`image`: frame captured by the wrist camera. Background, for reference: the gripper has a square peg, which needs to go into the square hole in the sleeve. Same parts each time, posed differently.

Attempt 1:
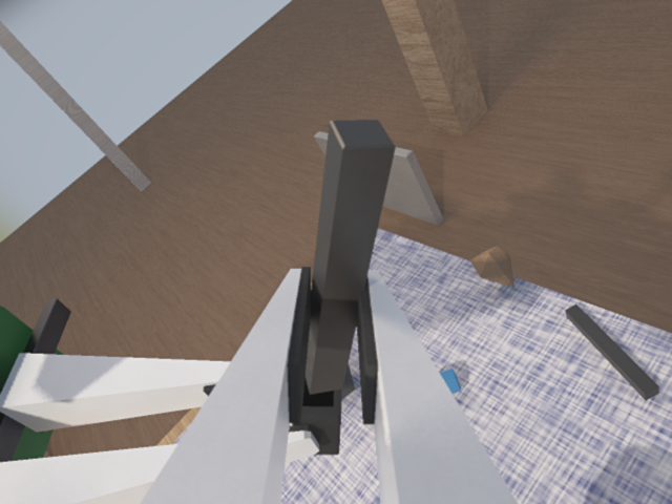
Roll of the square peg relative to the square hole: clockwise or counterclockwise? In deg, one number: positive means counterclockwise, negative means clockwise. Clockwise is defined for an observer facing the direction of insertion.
14.7
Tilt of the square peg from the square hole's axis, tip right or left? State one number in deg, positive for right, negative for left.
-5.8
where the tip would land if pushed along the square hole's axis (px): (322, 401)

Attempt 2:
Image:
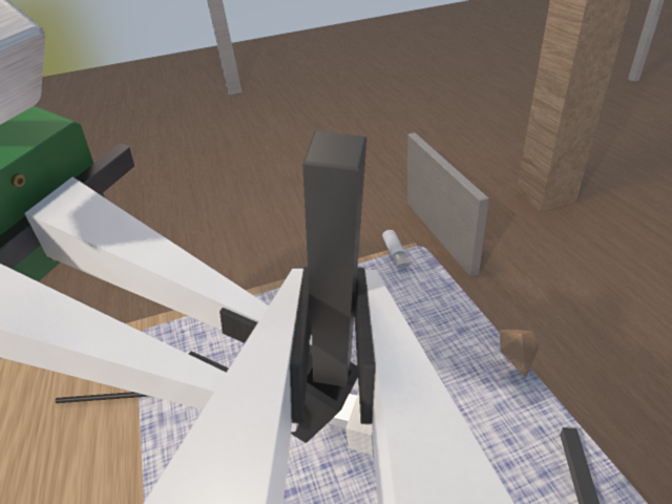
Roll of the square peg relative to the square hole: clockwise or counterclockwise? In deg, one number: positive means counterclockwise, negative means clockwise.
15.7
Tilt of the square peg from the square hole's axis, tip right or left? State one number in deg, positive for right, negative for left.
17.4
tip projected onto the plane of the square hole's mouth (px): (330, 372)
